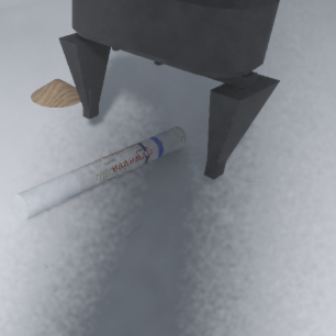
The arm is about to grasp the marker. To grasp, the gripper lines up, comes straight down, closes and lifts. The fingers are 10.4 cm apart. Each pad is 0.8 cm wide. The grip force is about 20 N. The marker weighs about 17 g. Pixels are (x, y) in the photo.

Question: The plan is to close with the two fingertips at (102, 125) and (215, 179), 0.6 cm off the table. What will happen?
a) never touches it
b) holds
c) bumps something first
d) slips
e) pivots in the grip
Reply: b
